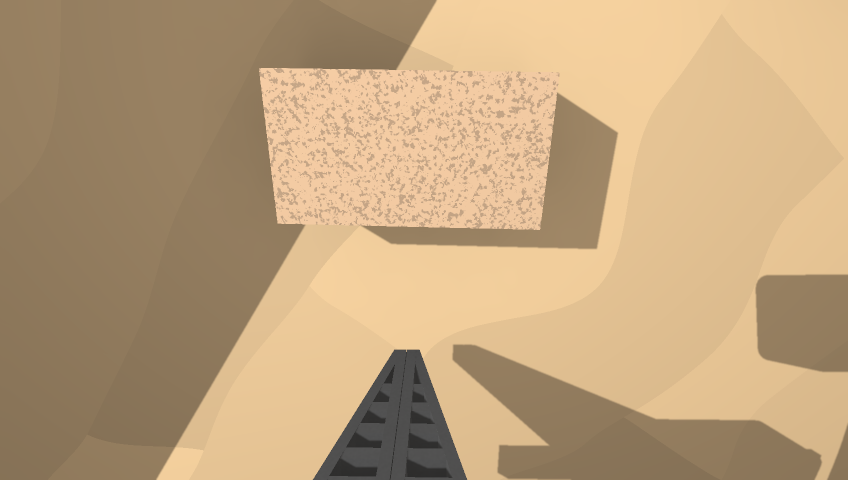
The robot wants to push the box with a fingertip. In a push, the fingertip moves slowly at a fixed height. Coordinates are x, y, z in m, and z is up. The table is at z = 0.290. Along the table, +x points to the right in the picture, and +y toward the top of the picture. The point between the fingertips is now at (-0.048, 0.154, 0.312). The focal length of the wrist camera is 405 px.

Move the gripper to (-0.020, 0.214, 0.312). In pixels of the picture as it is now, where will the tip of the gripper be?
(509, 177)

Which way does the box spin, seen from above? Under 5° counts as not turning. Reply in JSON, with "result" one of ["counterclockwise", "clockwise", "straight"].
{"result": "counterclockwise"}

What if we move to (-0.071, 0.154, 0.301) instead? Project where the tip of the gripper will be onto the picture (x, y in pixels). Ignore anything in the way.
(345, 338)

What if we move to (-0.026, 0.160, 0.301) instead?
(473, 326)
